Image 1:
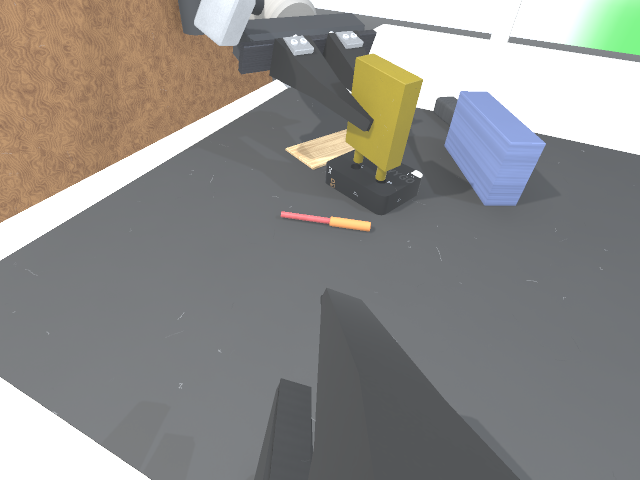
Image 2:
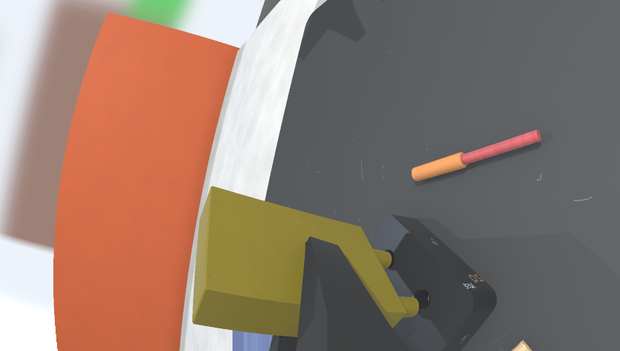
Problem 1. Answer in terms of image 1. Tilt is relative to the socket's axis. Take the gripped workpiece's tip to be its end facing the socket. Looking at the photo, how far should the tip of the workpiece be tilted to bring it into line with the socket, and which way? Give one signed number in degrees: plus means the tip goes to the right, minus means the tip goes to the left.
2°
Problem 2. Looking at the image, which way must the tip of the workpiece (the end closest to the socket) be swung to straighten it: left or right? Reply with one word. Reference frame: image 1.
right
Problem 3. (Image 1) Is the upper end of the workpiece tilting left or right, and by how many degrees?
Right, 2 degrees
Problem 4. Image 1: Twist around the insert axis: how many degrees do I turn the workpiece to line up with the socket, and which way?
7°, counterclockwise
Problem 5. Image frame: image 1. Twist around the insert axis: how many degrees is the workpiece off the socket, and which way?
7°, clockwise
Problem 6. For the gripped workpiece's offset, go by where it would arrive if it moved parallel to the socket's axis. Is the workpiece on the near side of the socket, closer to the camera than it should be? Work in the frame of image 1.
No
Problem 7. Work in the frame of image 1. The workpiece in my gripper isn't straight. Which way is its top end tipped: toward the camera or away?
Toward the camera.
